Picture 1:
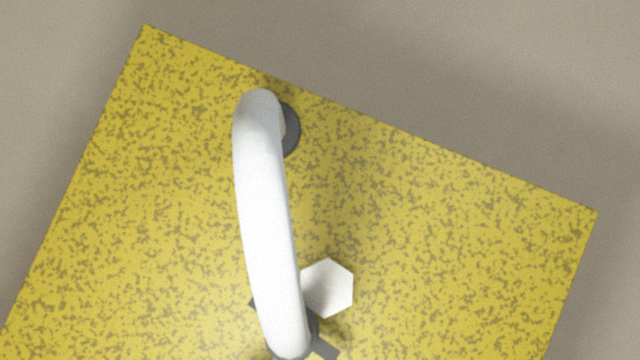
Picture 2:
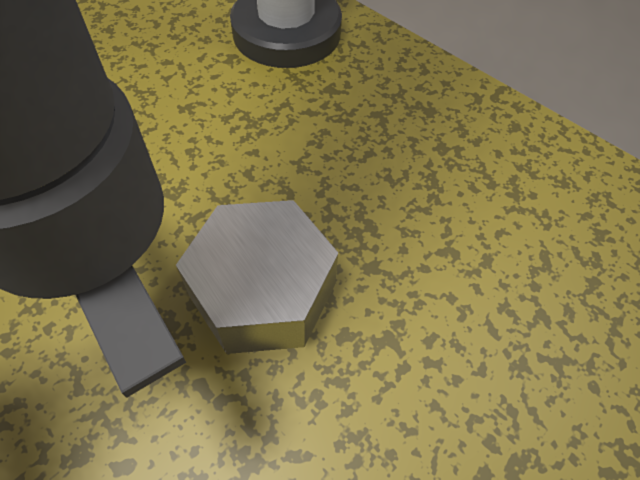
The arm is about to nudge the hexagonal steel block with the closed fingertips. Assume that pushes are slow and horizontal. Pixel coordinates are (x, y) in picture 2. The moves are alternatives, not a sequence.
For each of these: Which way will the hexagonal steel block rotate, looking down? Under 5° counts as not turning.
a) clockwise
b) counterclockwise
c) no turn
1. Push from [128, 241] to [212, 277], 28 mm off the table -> b
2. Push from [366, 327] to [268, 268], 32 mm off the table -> c
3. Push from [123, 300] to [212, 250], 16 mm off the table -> a
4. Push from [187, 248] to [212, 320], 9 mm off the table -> b
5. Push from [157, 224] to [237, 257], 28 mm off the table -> c
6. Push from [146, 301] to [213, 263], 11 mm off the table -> a
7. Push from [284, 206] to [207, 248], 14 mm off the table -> b
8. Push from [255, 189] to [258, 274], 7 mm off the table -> c
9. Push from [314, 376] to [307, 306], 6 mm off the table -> b
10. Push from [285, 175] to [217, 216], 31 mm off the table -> b
